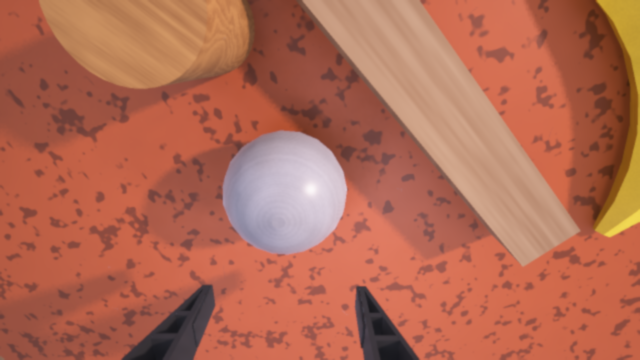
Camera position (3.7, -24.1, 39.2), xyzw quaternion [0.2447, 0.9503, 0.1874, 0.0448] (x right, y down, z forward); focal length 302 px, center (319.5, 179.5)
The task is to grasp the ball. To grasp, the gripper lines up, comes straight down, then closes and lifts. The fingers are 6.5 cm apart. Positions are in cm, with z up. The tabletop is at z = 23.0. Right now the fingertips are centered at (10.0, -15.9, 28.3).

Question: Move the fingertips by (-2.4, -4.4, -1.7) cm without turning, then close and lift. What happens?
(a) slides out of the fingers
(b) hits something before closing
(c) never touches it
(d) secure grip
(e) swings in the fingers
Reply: d
